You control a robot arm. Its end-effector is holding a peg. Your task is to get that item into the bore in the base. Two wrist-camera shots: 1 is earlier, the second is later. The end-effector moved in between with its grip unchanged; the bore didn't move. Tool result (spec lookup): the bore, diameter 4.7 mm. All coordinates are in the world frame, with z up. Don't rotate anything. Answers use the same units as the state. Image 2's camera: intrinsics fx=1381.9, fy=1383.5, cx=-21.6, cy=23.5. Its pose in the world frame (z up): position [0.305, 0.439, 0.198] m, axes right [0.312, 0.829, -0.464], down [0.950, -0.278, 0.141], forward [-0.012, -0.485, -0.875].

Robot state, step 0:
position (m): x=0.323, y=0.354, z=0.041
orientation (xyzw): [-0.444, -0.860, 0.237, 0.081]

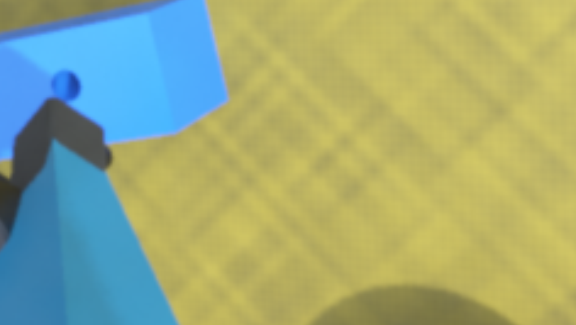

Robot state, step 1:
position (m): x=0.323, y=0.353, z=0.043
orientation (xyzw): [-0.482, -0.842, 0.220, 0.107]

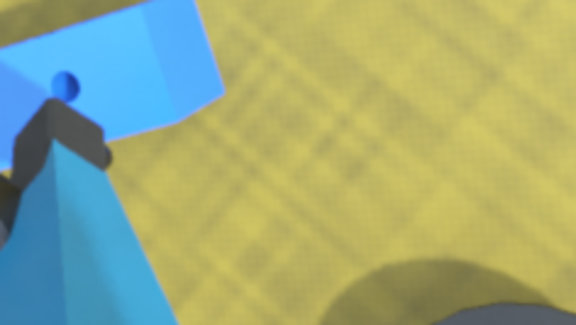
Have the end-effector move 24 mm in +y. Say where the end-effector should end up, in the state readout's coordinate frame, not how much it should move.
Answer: x=0.323, y=0.377, z=0.043
